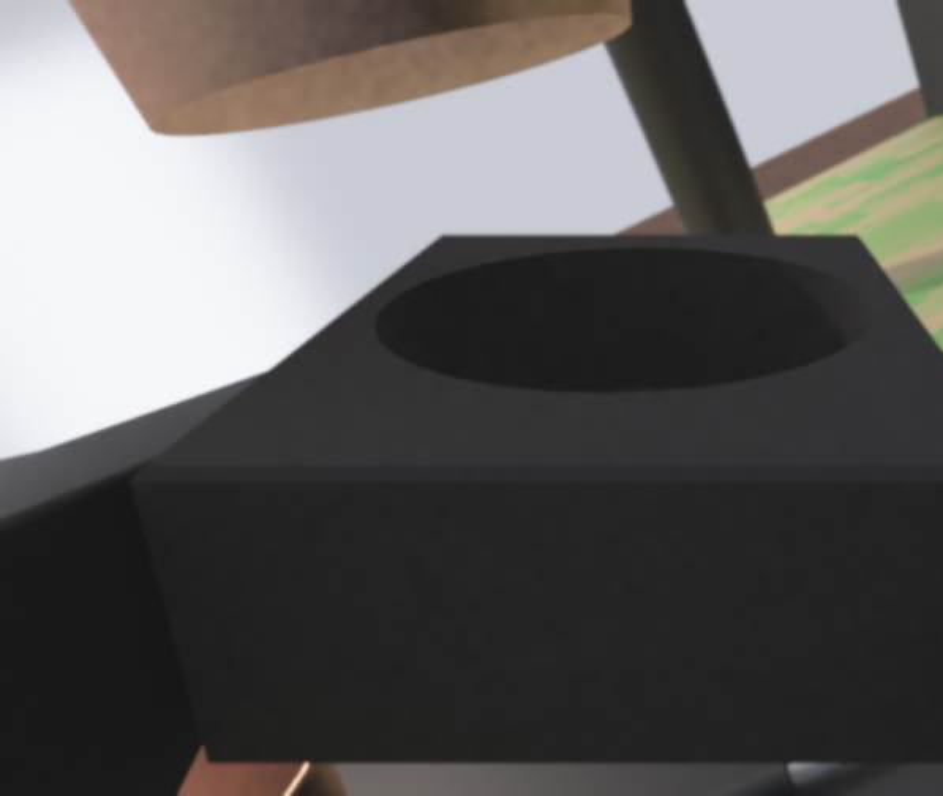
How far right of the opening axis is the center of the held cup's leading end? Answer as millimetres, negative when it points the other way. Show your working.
Leading end at (406, 79), opening at (629, 302)
Gap along the axis ≈ 26.7 mm
Pushed straight in, it lands at (434, 310)
Its miss has a component of 194.9 px left
Scale that way ≈ 8.19 px/mm
Offset = 194.9 / 8.19 = 23.8 mm
Answer: -23.8
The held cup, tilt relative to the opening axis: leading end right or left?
Right
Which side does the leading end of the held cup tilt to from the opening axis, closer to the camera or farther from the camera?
Closer
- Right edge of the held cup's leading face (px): (629, 25)
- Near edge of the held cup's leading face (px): (358, 51)
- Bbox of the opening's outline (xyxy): [375, 248, 872, 391]
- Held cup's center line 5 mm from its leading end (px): (390, 32)
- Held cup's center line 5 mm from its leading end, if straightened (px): (400, 30)
